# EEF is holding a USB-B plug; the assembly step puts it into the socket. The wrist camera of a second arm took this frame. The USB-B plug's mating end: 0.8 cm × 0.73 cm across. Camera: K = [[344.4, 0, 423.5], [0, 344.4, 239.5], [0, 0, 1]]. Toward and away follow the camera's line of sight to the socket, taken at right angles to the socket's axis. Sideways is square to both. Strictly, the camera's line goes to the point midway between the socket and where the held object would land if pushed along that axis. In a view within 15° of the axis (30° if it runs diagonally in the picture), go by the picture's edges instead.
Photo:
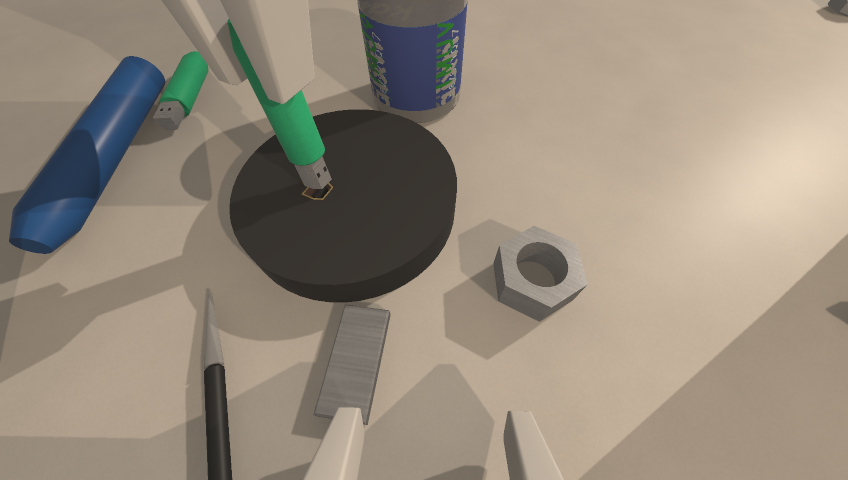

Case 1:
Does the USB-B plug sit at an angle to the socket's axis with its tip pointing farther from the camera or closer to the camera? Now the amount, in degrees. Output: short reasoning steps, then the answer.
If it were straight, the USB-B plug would be seen about 44° from end-on
It's seen about 54° from end-on
Its top leans 54 - 44 = 10° farther from the camera, so its tip points closer to the camera
=> 10° closer
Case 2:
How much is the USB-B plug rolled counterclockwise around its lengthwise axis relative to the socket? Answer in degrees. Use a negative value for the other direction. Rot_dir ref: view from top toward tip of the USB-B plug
-1
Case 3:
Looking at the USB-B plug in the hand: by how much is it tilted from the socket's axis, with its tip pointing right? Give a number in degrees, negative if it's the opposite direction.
1
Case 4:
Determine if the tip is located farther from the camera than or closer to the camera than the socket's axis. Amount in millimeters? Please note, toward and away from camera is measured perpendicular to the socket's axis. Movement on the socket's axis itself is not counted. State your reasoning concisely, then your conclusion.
Tip at x=319, y=182, socket at x=318, y=189
Gap along the axis ≈ 2.2 mm
Pushed straight in, it lands at x=321, y=186
Its miss has a component of 2.2 px farther from the camera
Scale that way ≈ 2.02 px/mm
Offset = 2.2 / 2.02 = 1.1 mm
=> 1.1 mm farther
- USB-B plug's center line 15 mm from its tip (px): x=304, y=147
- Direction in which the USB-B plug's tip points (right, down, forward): [0.12, 0.64, 0.76]
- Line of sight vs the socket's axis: 43°
